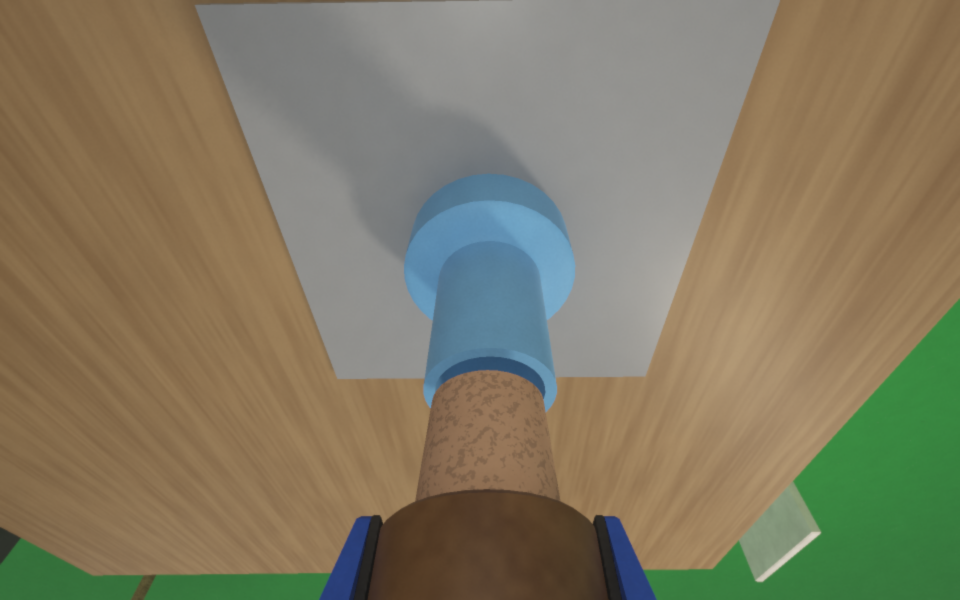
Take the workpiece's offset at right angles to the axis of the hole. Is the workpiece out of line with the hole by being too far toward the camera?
Yes
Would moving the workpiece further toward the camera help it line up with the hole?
No
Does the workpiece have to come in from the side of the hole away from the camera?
No
